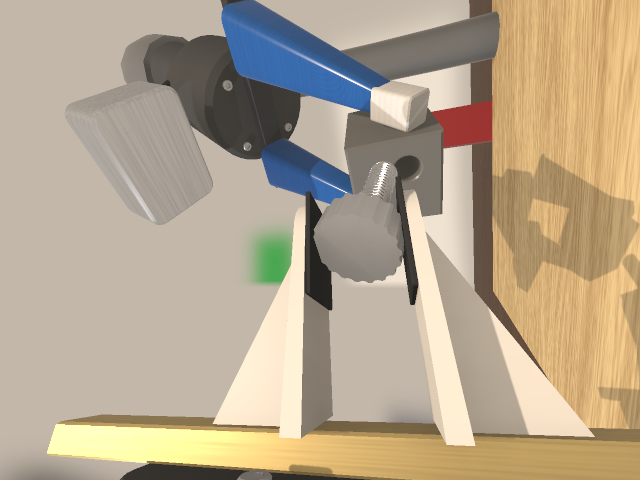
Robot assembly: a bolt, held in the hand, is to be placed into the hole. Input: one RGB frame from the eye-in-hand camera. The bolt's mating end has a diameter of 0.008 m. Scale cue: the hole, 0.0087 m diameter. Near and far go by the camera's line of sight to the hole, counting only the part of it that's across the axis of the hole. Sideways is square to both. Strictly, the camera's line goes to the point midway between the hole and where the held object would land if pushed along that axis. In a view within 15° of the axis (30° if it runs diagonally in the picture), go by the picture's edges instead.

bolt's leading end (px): x=384, y=173
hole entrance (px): x=407, y=169
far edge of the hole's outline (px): x=410, y=180
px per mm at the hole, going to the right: 3.3
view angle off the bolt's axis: 30°
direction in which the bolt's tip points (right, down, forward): [0.34, -0.63, 0.70]
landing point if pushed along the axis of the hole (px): x=381, y=158

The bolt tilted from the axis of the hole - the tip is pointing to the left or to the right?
right

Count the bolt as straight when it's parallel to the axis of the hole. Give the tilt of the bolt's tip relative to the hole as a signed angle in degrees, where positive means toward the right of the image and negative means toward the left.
+14°

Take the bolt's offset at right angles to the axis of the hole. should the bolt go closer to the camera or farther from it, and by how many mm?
farther from the camera, 6.3 mm

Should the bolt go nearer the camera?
No

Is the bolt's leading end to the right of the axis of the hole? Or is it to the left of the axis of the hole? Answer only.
left

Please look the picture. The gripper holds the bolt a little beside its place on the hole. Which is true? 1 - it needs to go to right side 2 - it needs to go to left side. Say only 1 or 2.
1
